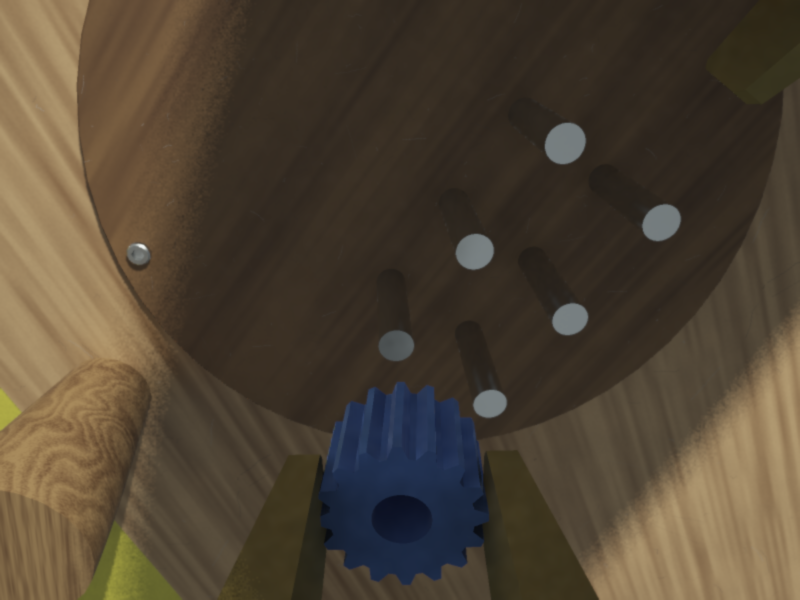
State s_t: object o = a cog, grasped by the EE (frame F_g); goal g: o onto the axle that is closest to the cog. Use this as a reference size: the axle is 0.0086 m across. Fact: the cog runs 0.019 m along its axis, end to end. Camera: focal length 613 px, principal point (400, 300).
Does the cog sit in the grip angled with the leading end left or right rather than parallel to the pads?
right
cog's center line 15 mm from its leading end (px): (402, 501)
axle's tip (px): (396, 345)
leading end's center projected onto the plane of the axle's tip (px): (396, 341)
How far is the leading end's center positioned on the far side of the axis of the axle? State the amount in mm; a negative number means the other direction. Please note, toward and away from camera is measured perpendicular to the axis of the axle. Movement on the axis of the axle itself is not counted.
-1
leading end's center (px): (404, 446)
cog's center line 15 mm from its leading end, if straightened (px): (410, 505)
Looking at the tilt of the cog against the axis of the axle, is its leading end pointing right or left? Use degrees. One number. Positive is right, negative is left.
4
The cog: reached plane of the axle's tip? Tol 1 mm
no
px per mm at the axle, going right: 4.1
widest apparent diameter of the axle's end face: 35 px
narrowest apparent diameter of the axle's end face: 30 px
